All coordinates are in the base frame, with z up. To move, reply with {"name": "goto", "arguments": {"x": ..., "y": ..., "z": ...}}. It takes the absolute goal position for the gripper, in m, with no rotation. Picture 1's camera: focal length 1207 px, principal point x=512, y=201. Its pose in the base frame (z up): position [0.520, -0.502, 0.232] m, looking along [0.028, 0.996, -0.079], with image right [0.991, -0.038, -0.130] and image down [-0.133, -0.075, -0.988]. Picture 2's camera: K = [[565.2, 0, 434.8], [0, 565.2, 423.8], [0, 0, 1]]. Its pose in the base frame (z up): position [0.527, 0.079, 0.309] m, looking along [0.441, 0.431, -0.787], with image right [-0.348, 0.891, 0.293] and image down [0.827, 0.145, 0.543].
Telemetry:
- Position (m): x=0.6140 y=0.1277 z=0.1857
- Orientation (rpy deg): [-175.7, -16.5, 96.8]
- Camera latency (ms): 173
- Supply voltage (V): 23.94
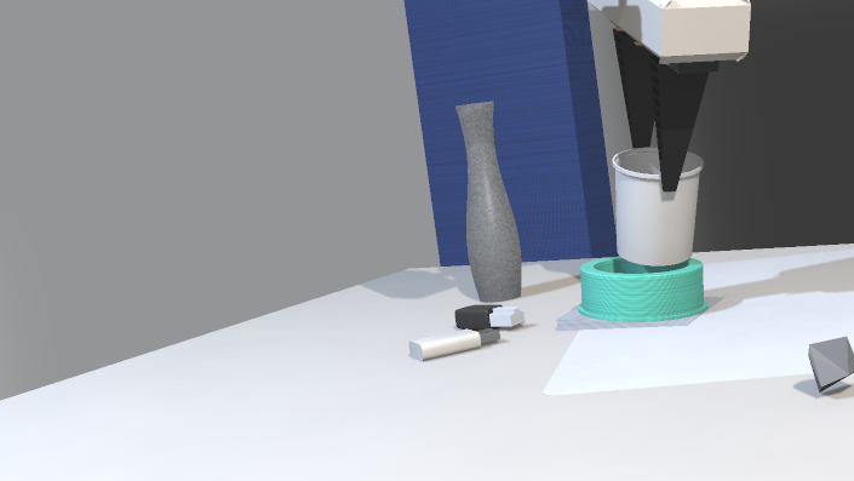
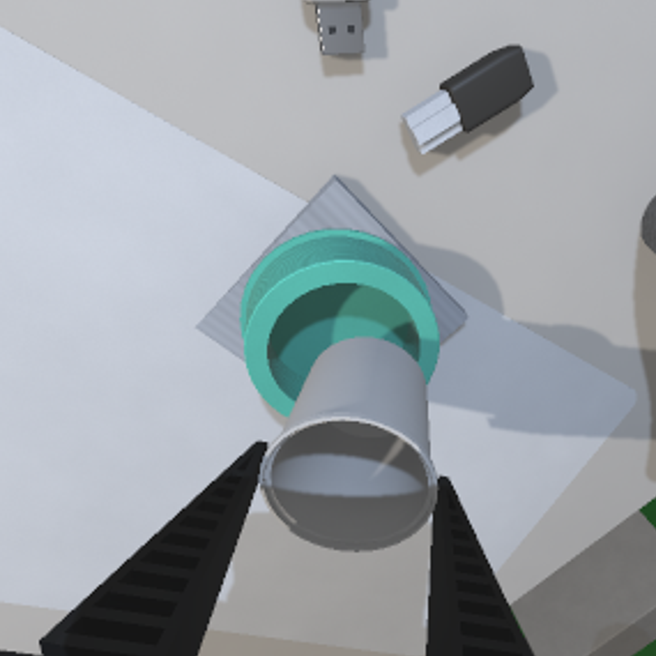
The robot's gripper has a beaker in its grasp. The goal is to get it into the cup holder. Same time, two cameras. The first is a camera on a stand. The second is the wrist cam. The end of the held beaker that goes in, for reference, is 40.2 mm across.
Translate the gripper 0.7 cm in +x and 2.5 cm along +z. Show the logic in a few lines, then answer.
Now at x=0.6140 y=0.1277 z=0.1857
Move by x=0.0070 y=0.0000 z=0.0250
x: 0.6140 + 0.0070 = 0.6210
y: 0.1277 + 0.0000 = 0.1277
z: 0.1857 + 0.0250 = 0.2107
Answer: {"name": "goto", "arguments": {"x": 0.6210, "y": 0.1277, "z": 0.2107}}
